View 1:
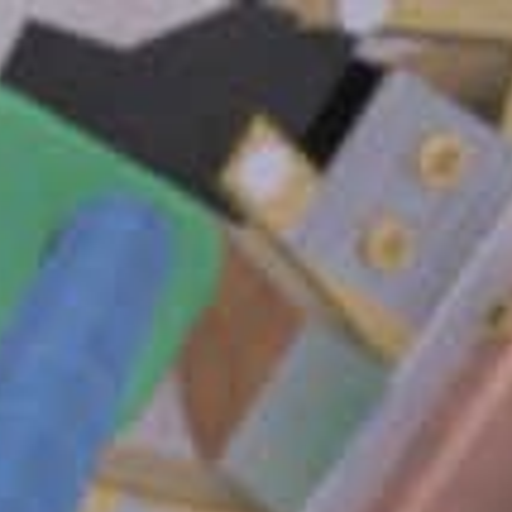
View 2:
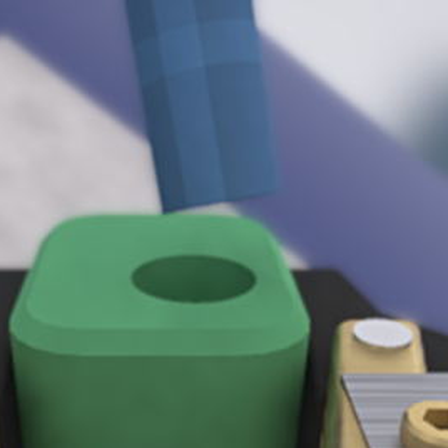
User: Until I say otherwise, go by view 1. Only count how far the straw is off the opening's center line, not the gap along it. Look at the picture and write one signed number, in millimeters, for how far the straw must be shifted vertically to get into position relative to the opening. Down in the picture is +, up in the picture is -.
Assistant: +2.6 mm

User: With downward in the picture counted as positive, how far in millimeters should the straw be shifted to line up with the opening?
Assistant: +2.6 mm

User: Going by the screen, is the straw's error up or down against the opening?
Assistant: The error is up on the screen.

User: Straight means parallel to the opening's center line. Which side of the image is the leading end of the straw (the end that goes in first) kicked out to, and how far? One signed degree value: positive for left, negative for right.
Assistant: -21°

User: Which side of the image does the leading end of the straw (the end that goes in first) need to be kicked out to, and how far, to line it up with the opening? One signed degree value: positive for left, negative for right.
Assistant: 21°
